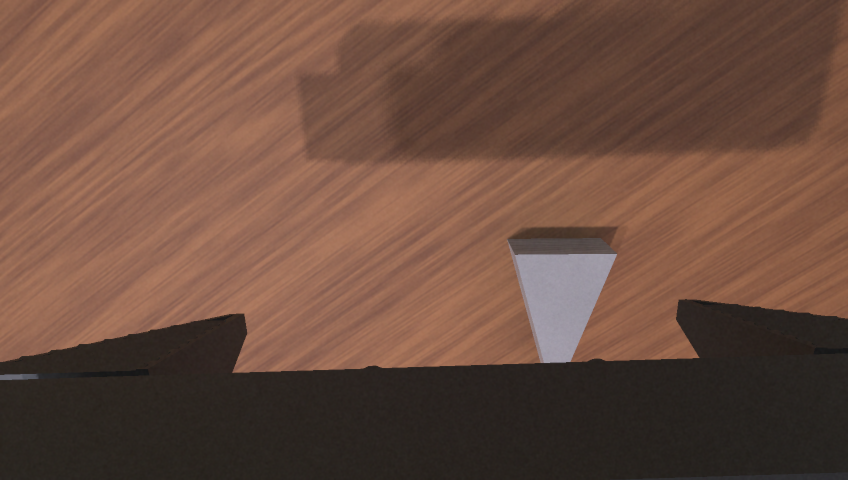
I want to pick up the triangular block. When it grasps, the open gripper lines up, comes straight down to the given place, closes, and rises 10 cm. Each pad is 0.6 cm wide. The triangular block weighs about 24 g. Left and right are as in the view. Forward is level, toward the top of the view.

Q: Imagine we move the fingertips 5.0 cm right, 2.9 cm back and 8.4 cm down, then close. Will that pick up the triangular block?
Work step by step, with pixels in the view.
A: Open fingertips: (434, 292) and (689, 283)
Their height above the table: 1.1 cm
Way in: clear.
The fingers overlap it by 0.9 cm from their tips.
Width at the pads: 3.2 cm
Once gripped, the pads press on it about 15° from head-on.
Weight: about 24 g
Center of mass: (555, 295), 0.4 cm horizontally from the middle of where it's gripped
The pads can hold that.
Answer: Yes
